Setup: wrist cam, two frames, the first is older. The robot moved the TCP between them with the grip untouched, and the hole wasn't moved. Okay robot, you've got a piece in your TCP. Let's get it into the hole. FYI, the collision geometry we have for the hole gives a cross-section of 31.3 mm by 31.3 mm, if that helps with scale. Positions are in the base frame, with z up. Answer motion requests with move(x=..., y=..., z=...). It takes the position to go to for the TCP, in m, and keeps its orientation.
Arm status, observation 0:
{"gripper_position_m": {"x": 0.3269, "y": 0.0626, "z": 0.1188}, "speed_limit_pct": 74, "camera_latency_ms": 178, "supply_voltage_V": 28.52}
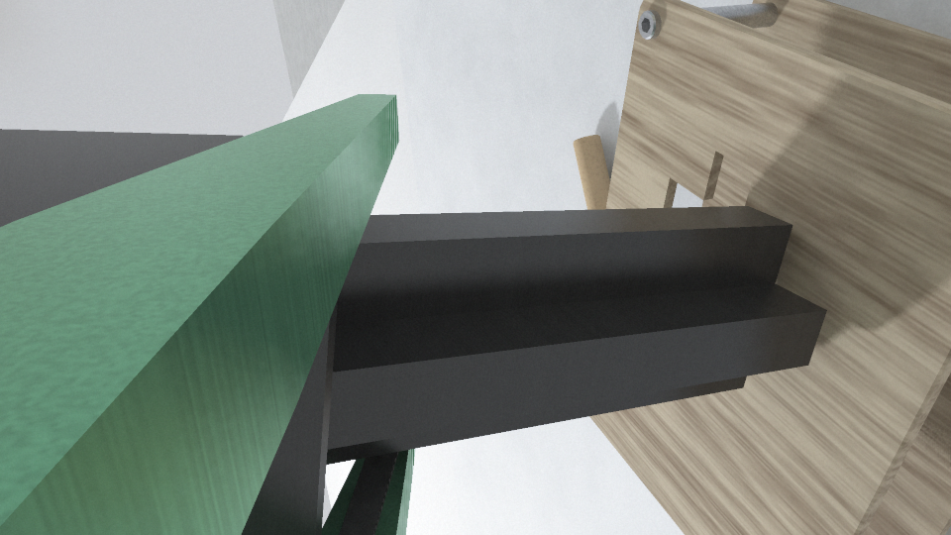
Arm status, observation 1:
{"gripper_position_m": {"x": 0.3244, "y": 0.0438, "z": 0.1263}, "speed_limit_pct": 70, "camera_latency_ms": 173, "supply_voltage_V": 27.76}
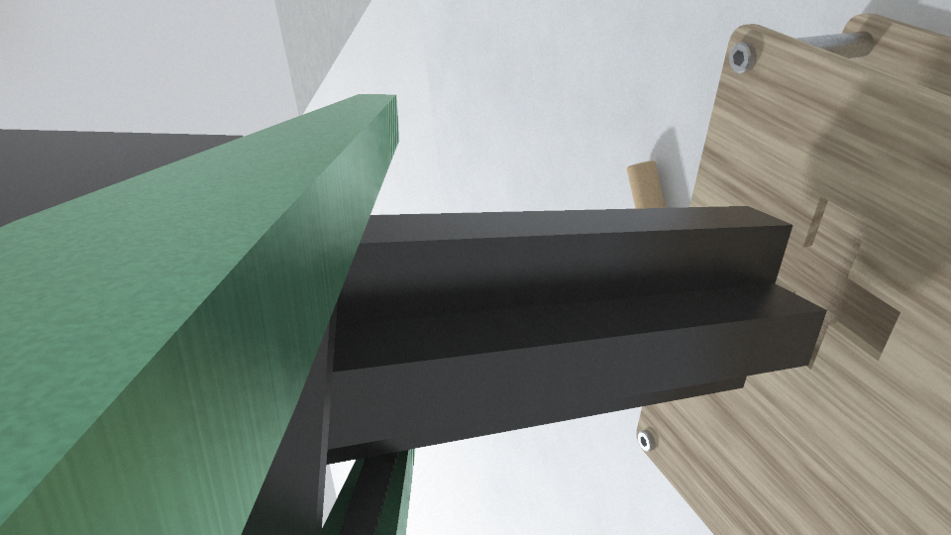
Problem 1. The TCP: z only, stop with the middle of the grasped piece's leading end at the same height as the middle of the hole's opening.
move(x=0.3244, y=0.0438, z=0.1149)
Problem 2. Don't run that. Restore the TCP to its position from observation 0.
move(x=0.3269, y=0.0626, z=0.1188)
